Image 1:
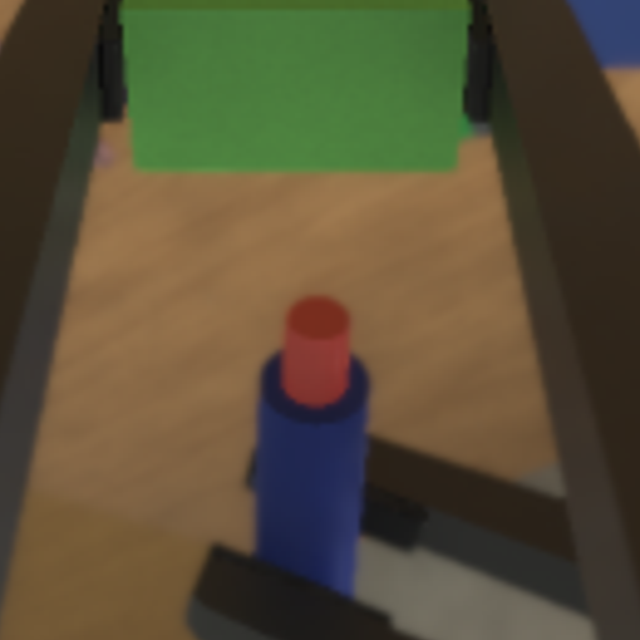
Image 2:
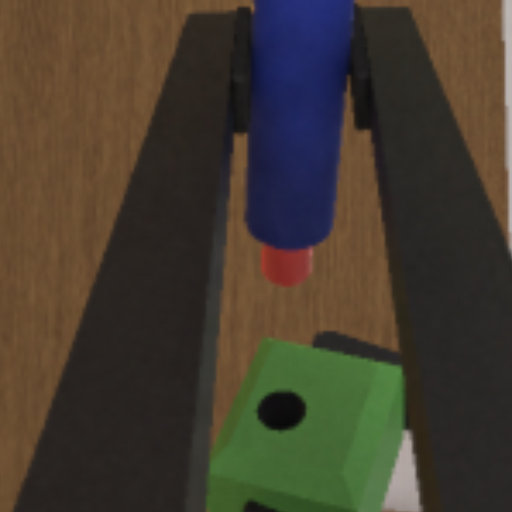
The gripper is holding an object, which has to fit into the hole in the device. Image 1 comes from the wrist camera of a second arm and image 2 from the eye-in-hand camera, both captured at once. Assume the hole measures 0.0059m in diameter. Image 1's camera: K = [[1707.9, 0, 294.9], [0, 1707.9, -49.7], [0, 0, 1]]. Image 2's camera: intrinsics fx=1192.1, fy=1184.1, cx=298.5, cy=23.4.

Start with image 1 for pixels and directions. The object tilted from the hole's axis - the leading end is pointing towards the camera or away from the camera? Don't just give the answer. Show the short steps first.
Leading end at (318, 317)
20 mm back along its center line: (308, 489)
If it were straight, that would be at (316, 471)
The difference has a component of 18.8 px towards the camera
At about 9.97 px/mm, that's 18.8 / 9.97 = 1.9 mm
Its tail end leans asin(1.9 / 20) = 5° that way, so its leading end points away from the camera
Answer: away

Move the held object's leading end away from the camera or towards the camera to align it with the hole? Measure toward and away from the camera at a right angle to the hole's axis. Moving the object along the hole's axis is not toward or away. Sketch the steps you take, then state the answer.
Image 1: leading end at (318, 317), hole at (319, 79)
Image 2: leading end at (285, 269), hole at (281, 410)
Let g be the gap along the axis, d the offset away from image 1's camera, and s the offset to the right in image 1
s ≈ 0.1 mm
In image 1 it looks 18.7 mm out along the axis: 0.75 g - 0.67 d = 18.7
In image 2 it looks 1.6 mm across the axis (right is positive): -0.93 d - 0.36 s = 1.6
Solving: g = 23.4 mm, d = -1.8 mm
Answer: away

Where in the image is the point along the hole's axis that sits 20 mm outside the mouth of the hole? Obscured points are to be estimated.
(317, 270)

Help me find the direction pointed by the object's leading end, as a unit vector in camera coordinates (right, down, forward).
[0.04, -0.85, -0.53]

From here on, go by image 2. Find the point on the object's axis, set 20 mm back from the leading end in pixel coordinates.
(295, 120)

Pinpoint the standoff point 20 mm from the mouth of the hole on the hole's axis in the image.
(272, 288)

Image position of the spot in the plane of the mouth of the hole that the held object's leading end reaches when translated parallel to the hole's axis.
(296, 414)

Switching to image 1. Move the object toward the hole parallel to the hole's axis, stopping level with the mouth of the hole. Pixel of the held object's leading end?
(321, 96)
